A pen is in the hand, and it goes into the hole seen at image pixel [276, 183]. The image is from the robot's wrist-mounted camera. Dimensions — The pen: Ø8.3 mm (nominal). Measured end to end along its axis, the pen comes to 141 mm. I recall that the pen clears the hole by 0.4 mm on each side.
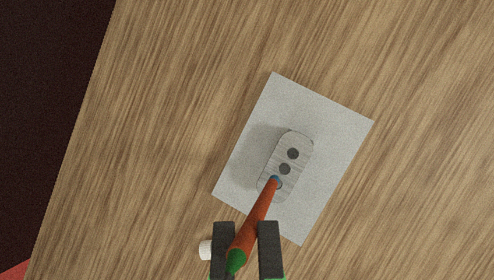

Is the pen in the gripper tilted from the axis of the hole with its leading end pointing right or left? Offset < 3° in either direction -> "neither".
neither
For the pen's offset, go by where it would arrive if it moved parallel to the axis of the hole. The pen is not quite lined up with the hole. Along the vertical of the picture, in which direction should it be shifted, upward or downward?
Downward
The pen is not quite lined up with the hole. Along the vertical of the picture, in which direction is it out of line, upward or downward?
Upward
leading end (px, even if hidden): (274, 179)
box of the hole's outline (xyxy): [270, 178, 281, 189]
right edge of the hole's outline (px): (281, 184)
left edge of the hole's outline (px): (270, 183)
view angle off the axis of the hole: 15°
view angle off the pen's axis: 15°
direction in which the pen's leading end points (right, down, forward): [0.21, -0.09, 0.97]
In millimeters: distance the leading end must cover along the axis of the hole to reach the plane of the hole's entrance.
Hard to tell at this size: about 0 to 16 mm. A closer look would settle it.
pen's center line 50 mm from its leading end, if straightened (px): (265, 197)
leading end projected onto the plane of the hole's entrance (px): (275, 177)
